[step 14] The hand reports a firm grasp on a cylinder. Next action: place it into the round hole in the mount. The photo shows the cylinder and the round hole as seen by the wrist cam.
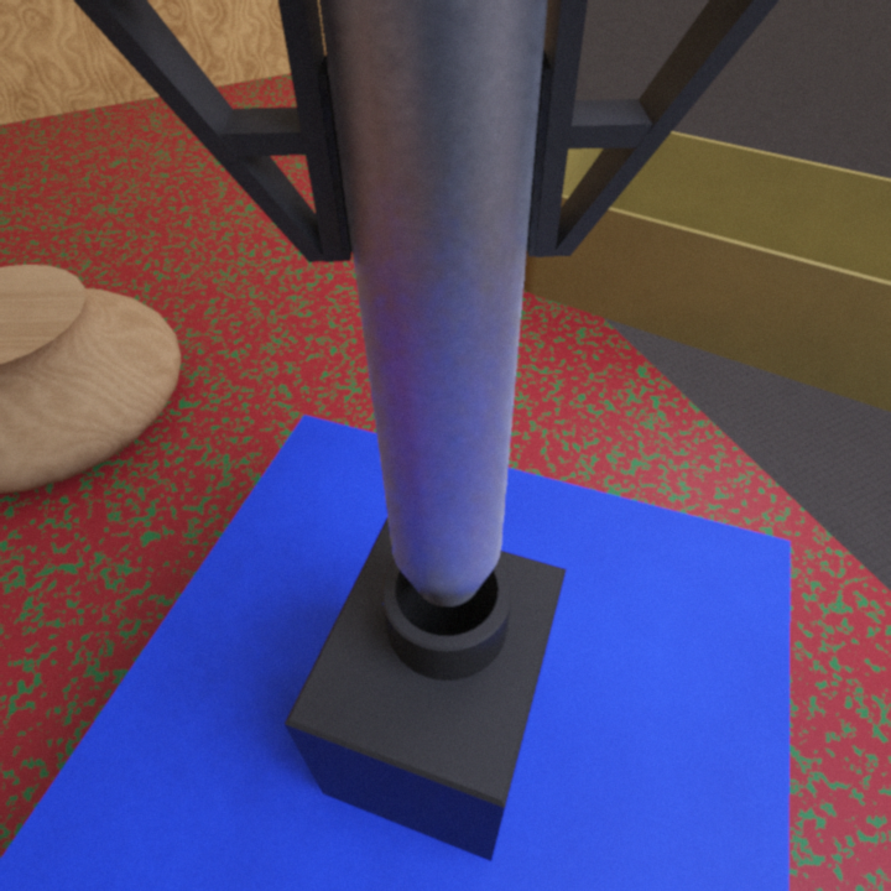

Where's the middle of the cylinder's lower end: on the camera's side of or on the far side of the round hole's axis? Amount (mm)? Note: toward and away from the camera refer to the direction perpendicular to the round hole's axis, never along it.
far side, 1.0 mm
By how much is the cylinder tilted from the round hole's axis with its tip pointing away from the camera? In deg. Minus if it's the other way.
-1
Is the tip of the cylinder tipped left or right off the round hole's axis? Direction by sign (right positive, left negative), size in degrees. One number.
0
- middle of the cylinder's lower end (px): [447, 577]
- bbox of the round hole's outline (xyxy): [395, 544, 498, 636]
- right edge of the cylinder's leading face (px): [479, 577]
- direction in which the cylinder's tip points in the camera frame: [0.01, 0.68, 0.73]
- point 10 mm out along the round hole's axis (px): [446, 556]
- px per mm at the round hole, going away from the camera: 5.2
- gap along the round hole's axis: 1.7 mm
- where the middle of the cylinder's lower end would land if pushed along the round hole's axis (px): [447, 582]
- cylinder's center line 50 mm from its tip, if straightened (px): [445, 354]
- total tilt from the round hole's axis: 1°
